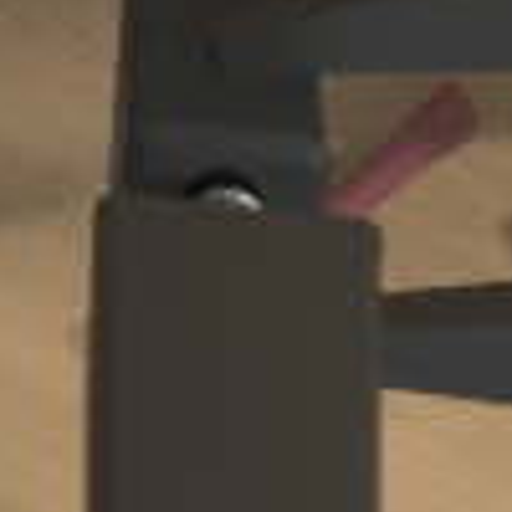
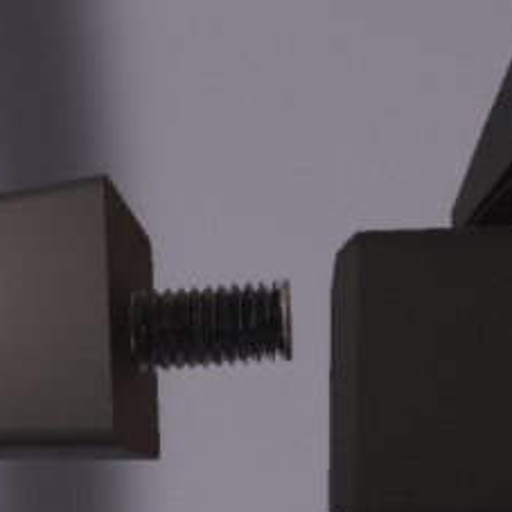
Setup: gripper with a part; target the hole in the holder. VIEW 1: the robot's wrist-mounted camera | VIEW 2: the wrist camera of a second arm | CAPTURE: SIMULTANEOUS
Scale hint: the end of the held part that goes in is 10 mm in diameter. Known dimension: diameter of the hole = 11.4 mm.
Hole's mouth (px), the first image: [218, 216]
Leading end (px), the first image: [225, 226]
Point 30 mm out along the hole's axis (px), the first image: [230, 373]
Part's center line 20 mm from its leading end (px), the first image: [225, 337]
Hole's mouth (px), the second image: [332, 334]
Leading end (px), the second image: [290, 320]
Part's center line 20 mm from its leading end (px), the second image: [125, 333]
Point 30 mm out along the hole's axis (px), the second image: [83, 340]
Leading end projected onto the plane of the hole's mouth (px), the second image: [332, 319]
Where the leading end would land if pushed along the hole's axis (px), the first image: [223, 203]

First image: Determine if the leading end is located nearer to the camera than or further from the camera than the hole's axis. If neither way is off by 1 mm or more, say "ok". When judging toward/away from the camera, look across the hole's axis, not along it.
Nearer

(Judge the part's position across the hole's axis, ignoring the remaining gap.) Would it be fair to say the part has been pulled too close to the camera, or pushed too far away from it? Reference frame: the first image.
pulled

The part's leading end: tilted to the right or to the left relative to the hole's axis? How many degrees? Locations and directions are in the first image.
3° right

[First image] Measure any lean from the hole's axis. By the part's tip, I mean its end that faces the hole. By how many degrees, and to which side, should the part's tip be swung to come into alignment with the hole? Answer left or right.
3 degrees, left

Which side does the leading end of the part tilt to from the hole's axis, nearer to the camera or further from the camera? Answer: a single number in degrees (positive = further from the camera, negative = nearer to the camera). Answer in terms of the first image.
-2

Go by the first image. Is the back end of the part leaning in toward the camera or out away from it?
away
